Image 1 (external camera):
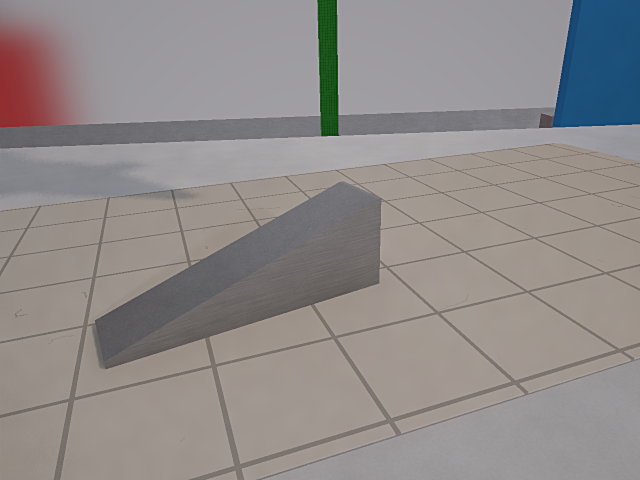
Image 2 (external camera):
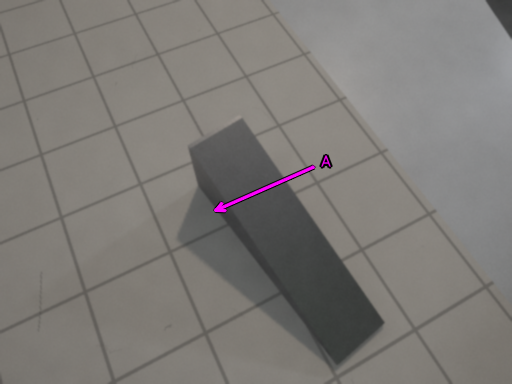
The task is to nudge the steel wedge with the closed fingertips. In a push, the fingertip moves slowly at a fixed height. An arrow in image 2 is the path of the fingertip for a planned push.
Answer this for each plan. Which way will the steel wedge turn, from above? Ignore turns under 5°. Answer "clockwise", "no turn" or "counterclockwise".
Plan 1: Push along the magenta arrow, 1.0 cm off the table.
counterclockwise
